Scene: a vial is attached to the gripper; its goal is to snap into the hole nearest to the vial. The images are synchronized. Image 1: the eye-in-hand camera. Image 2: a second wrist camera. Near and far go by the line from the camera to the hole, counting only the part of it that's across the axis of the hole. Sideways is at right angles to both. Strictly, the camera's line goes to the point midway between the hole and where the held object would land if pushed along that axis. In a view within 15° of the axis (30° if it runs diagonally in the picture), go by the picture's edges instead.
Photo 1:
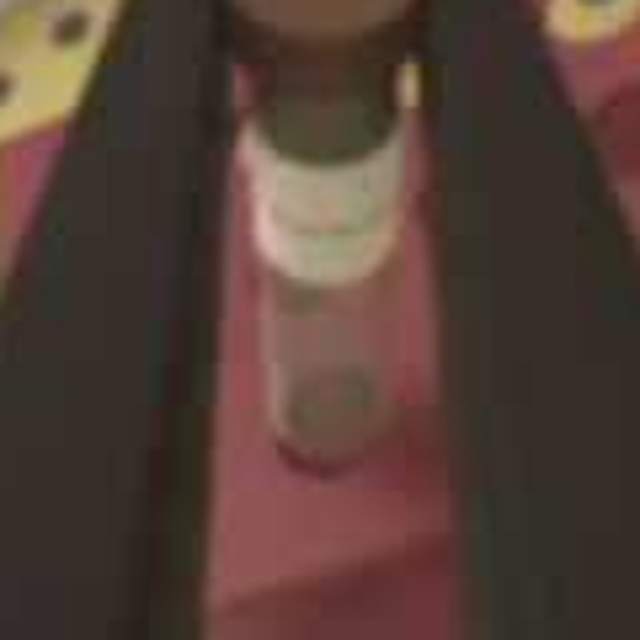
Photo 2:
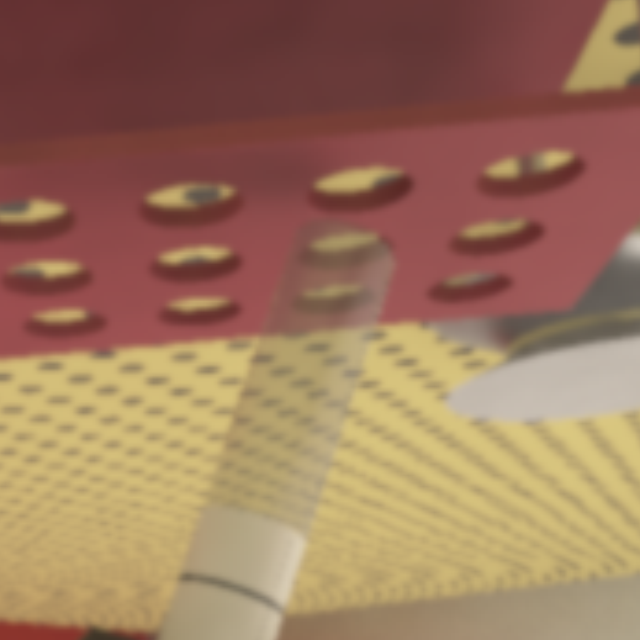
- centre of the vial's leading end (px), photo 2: (346, 244)
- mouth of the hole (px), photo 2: (359, 192)
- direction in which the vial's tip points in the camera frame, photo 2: [0.31, -0.93, 0.20]
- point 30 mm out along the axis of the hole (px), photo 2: (383, 420)
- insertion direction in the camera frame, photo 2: [-0.08, -0.99, 0.12]
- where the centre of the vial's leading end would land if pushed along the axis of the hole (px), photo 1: (357, 439)

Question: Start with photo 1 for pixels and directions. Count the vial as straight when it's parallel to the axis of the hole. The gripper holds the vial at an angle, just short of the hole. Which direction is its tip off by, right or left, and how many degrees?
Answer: Left, 17.1 degrees

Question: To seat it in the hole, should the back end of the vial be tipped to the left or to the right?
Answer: left
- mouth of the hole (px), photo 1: (330, 421)
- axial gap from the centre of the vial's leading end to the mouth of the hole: 7.9 mm
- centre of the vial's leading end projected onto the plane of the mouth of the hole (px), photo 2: (340, 183)
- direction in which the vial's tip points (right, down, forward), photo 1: [0.01, 0.65, 0.76]
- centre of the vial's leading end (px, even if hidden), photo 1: (328, 408)
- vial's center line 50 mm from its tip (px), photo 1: (325, 152)

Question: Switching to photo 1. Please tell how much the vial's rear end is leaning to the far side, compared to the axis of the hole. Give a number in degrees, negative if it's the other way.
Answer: -16.4

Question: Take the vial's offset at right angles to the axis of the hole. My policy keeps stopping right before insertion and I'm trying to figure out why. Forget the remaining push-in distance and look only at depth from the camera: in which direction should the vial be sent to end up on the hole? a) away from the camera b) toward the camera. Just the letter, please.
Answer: a
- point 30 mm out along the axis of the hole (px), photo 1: (211, 293)

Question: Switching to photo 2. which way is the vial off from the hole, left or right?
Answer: left

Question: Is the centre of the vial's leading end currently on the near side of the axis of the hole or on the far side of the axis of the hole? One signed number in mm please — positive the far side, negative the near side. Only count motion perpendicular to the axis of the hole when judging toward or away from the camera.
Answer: -3.6

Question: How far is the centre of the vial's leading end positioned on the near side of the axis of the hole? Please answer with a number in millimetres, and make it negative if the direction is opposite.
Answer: 3.6
